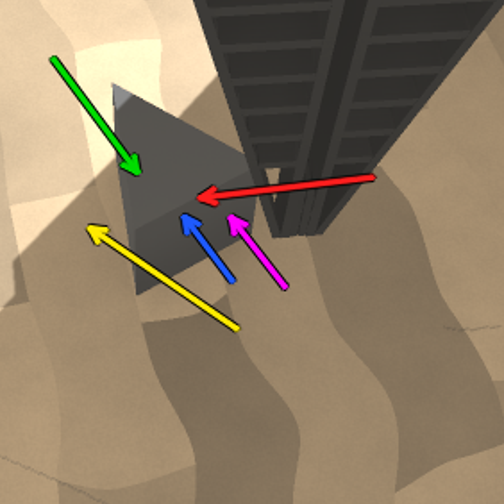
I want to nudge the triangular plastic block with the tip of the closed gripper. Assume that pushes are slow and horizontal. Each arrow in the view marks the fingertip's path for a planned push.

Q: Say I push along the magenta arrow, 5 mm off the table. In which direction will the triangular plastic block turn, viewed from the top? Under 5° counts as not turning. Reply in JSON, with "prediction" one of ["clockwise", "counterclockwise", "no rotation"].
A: {"prediction": "counterclockwise"}
